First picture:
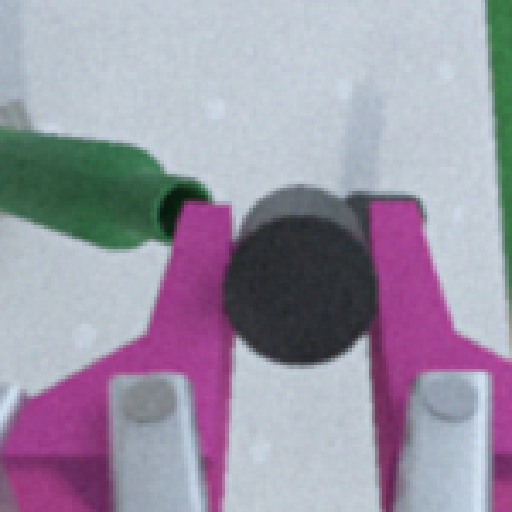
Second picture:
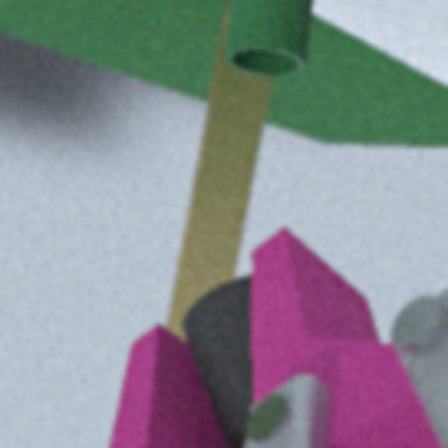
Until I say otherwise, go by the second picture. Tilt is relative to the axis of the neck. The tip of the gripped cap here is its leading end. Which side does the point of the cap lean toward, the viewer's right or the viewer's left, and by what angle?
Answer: The viewer's left, 26°
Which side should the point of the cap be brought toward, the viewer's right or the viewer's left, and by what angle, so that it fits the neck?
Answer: The viewer's right, 26°
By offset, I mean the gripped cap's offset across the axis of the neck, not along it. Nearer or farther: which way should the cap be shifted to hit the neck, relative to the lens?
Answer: Farther
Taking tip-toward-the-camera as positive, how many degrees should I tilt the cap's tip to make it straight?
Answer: 23 degrees
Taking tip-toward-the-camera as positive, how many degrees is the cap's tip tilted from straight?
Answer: -23 degrees
